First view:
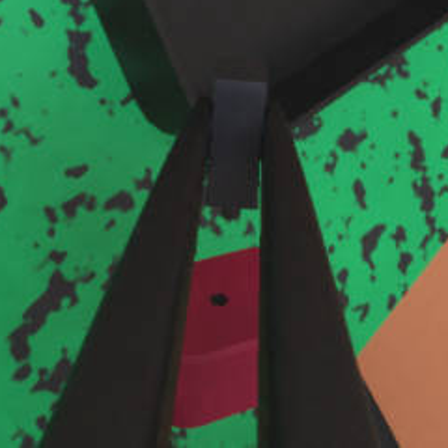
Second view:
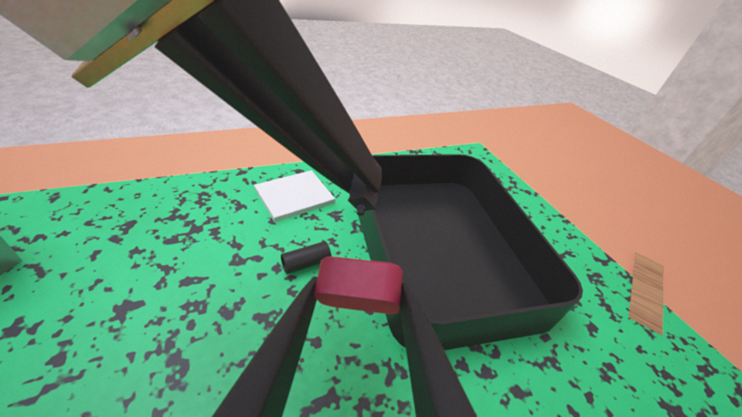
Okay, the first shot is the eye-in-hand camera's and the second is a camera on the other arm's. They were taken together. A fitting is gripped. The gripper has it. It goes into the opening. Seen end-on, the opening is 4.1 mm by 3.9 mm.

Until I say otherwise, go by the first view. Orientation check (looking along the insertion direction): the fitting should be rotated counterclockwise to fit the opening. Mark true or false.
True
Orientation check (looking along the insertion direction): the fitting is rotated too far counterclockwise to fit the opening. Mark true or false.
False
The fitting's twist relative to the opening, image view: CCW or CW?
CW
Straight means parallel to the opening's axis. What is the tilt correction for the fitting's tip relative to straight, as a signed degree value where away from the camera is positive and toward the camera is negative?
+2°
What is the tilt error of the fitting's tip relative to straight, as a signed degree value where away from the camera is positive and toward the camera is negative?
-2°
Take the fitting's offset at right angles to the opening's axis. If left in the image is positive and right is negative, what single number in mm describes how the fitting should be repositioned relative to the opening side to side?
+1.0 mm
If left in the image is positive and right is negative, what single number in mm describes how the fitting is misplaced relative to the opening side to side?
-1.0 mm
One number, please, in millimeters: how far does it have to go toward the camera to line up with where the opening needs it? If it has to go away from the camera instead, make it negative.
-6.4 mm
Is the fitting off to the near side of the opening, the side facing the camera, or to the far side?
near
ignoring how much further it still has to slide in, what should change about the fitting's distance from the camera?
make it farther
